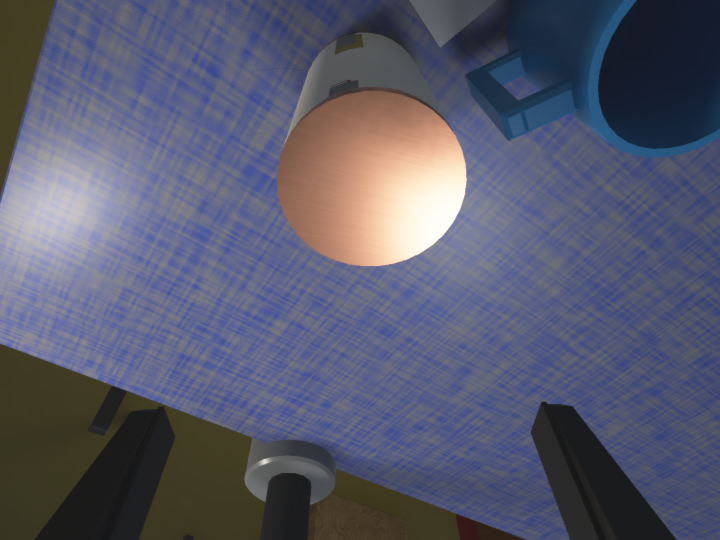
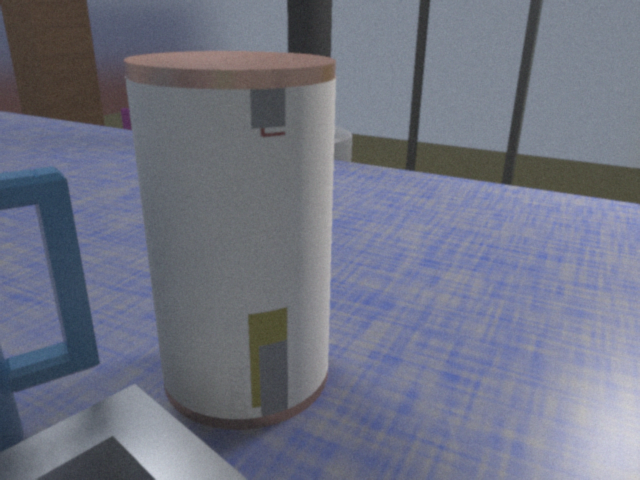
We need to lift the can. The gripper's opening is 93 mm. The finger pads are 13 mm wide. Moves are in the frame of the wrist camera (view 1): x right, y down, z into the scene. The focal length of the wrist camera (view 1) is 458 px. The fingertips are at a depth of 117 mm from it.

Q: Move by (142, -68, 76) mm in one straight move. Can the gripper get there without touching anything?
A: Yes.

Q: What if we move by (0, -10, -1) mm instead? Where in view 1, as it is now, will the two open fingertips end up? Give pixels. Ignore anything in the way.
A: (168, 382) and (536, 378)

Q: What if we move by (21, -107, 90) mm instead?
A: (299, 117) and (505, 117)

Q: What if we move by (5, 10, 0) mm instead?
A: (188, 462) and (553, 457)

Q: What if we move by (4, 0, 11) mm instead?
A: (201, 408) and (534, 403)
